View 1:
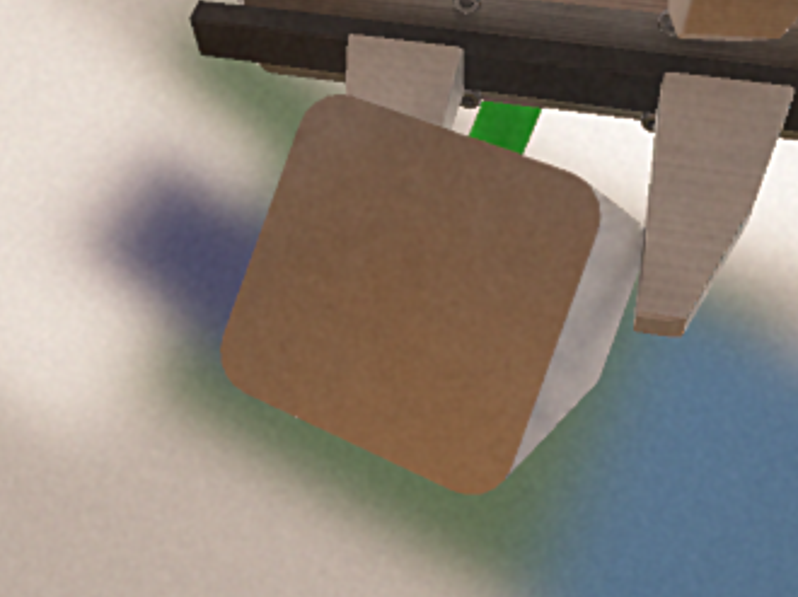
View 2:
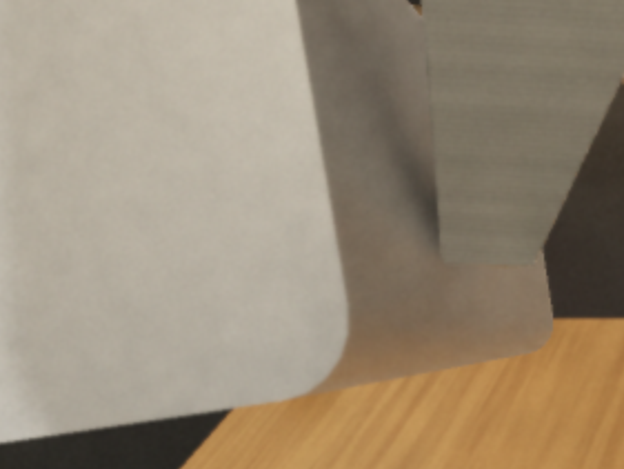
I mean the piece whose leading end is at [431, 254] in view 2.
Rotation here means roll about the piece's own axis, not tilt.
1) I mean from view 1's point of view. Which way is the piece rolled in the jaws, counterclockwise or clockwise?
Clockwise
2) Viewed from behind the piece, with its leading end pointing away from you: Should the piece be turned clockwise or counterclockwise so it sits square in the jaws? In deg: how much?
Clockwise, 11.5°
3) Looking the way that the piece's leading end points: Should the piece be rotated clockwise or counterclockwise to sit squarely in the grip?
Clockwise
